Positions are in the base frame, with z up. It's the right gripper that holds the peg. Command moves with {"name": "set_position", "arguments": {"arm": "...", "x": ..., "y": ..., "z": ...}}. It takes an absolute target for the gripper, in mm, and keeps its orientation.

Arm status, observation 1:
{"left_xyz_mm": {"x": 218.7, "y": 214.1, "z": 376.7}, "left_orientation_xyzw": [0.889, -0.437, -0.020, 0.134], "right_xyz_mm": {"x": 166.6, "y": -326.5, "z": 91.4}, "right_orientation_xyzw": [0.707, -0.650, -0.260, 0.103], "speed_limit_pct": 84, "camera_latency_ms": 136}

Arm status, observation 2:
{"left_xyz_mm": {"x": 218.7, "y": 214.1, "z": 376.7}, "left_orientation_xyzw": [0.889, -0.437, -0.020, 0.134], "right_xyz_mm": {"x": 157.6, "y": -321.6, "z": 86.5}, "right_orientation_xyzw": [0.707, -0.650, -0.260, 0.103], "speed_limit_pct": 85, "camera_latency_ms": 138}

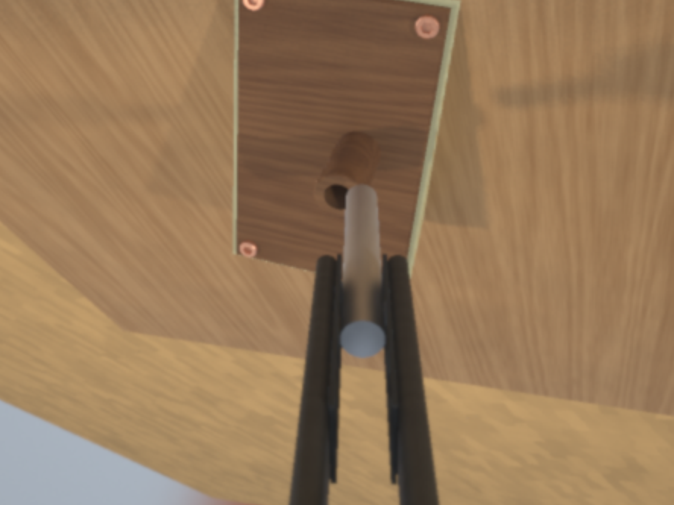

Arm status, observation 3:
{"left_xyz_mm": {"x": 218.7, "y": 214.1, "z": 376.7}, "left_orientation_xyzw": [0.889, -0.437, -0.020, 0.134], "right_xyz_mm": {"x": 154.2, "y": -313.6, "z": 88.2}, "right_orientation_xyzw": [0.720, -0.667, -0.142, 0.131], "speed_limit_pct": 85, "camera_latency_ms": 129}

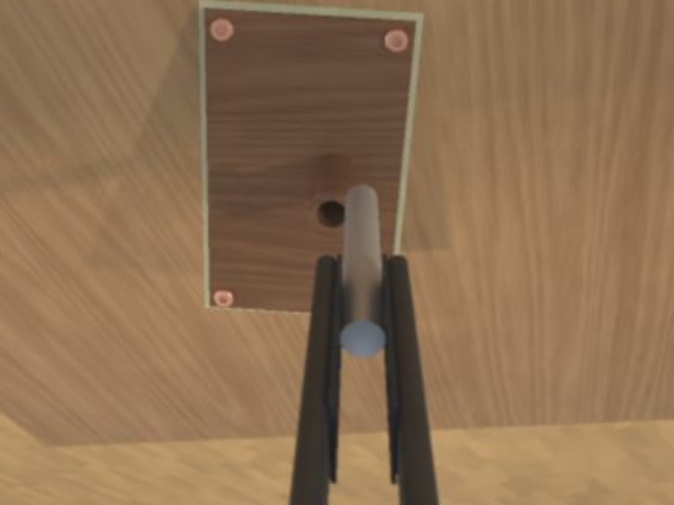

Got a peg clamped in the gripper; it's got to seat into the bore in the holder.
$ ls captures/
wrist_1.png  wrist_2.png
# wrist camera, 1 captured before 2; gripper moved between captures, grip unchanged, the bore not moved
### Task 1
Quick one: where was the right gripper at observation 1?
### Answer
{"x": 166.6, "y": -326.5, "z": 91.4}
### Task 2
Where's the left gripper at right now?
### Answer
{"x": 218.7, "y": 214.1, "z": 376.7}
